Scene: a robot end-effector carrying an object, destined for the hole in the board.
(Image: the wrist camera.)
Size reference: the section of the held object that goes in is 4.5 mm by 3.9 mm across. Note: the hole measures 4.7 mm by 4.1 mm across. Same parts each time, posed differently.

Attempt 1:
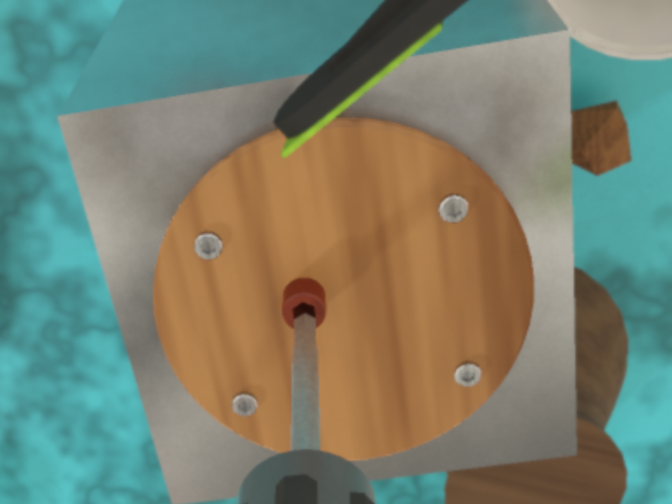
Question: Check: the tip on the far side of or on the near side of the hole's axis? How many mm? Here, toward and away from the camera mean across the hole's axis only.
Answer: 1.1 mm to the far side
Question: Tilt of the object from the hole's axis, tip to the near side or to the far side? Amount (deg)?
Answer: 0°
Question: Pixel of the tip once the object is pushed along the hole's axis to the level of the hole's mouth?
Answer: [305, 318]

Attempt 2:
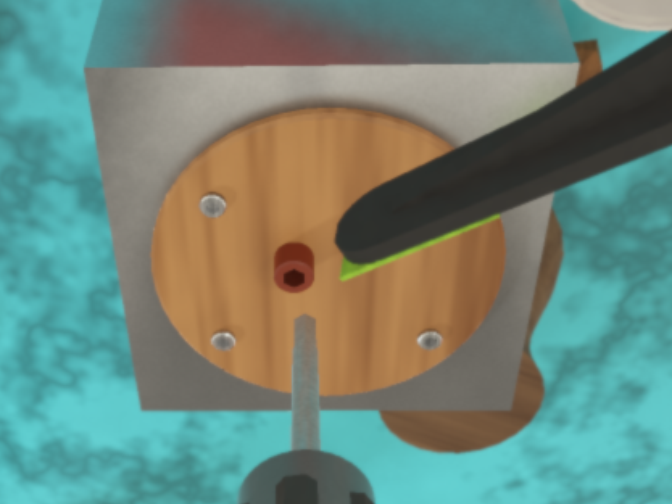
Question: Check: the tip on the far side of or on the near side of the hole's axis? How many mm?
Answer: 4.9 mm to the near side
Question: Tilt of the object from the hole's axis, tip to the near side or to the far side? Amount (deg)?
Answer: 12° to the far side
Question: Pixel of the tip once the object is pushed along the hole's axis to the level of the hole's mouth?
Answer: [305, 258]

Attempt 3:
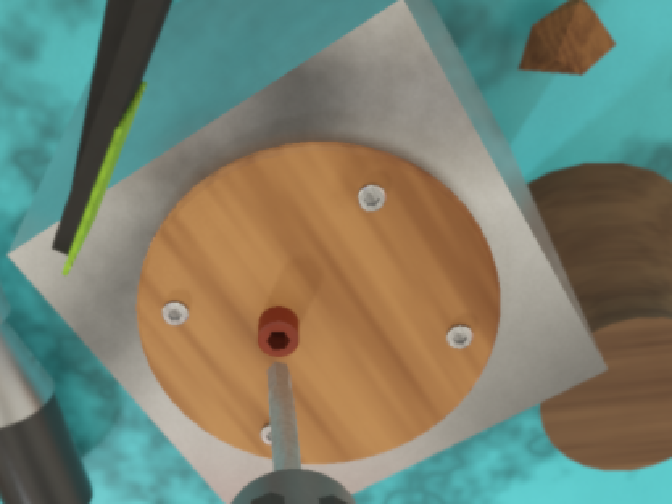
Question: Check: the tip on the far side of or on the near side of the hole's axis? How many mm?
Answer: 1.0 mm to the far side
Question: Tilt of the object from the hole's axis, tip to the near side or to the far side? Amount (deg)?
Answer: 7° to the far side
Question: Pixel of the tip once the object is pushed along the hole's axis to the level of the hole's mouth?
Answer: [278, 345]

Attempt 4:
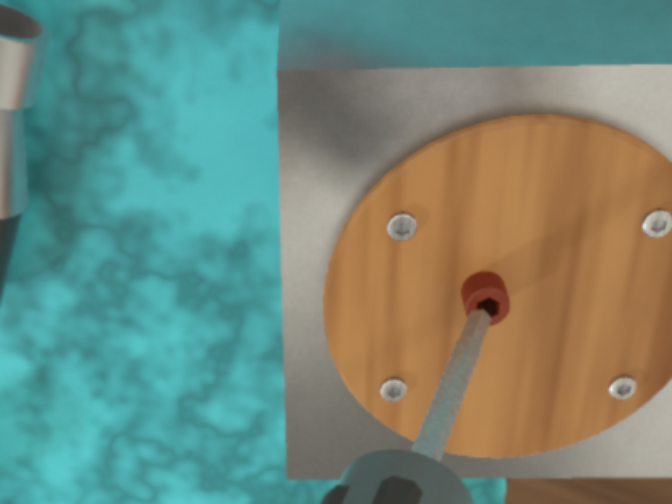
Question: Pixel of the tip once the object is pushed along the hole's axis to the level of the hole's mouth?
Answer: [477, 309]

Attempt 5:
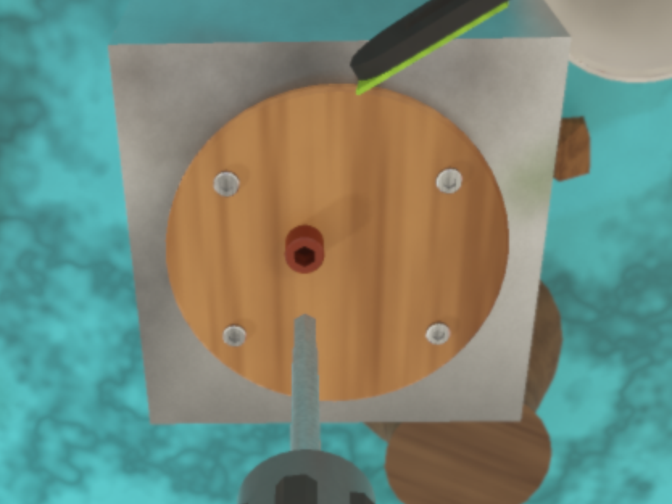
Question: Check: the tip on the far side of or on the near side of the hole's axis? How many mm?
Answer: 0.0 mm
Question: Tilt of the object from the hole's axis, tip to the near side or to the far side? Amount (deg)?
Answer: 0°
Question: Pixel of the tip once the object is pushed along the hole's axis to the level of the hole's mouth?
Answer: [304, 256]

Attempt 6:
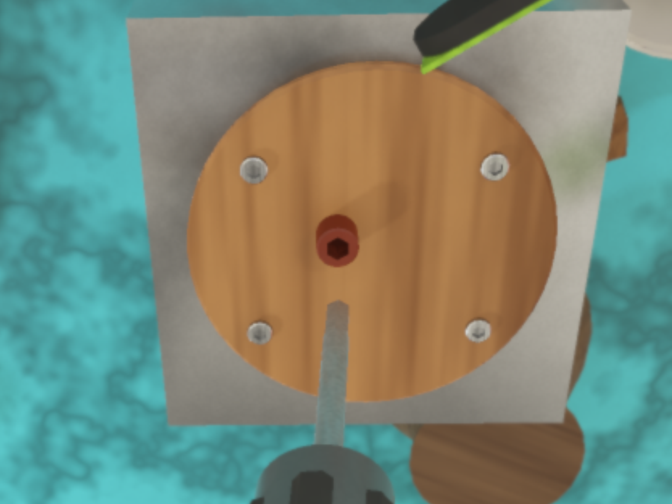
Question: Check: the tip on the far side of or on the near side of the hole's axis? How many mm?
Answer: 4.9 mm to the far side
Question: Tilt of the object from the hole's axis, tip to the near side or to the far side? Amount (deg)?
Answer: 1° to the near side
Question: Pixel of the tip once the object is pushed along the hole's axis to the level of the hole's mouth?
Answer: [336, 272]

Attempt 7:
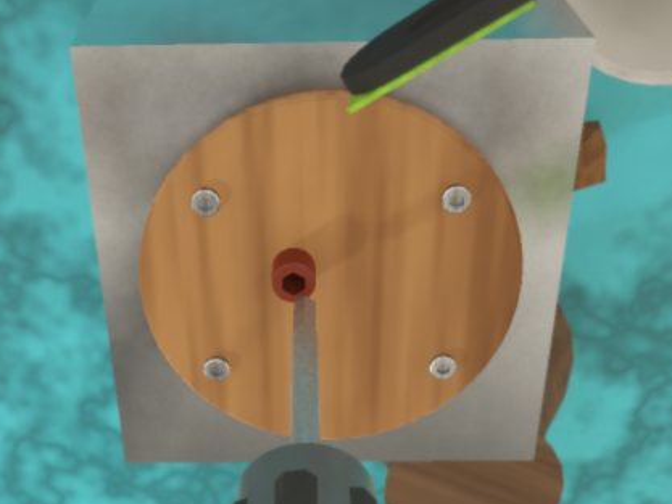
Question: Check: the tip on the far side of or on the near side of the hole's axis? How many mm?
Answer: 2.9 mm to the far side
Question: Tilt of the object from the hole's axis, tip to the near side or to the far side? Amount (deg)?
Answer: 2° to the near side
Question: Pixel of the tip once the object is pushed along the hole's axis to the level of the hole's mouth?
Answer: [304, 298]

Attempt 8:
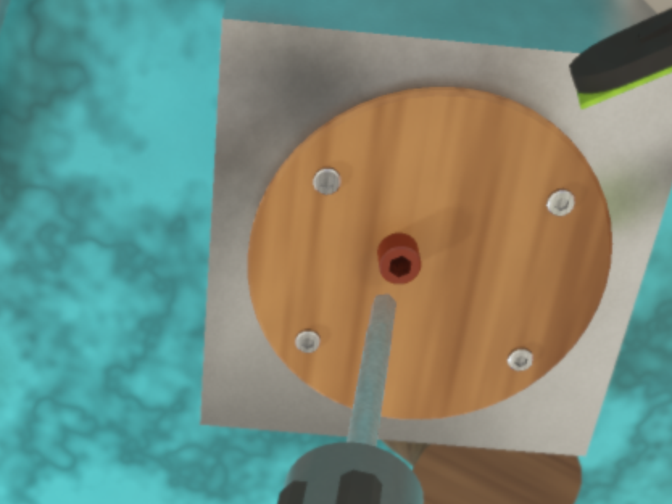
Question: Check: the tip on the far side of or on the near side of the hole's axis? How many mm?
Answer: 1.6 mm to the near side
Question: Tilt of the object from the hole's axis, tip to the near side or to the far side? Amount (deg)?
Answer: 1° to the near side
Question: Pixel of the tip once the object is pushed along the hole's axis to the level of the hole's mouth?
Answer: [379, 262]
